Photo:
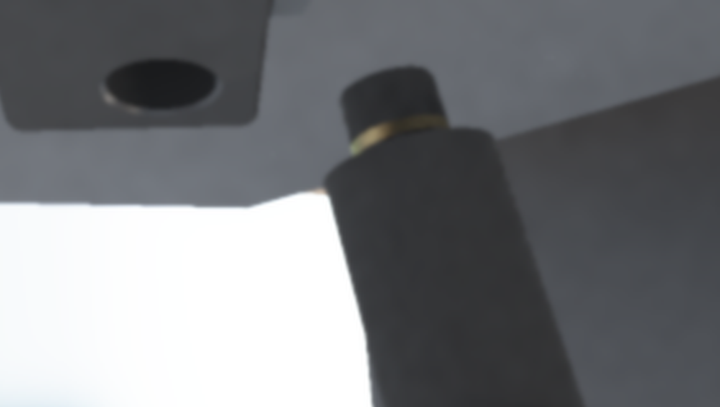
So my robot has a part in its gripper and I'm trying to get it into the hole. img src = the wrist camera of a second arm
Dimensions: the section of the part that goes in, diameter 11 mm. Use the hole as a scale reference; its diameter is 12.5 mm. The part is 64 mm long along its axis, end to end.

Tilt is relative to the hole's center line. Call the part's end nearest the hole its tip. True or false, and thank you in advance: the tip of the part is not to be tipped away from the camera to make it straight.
False
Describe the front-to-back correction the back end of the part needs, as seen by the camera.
Leaning toward the camera
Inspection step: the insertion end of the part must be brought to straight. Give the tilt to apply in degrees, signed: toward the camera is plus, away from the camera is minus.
-5°
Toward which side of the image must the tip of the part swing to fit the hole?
Right
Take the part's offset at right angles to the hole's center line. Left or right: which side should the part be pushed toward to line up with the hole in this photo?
left
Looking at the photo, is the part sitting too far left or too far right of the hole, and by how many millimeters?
Too far right, 25 mm
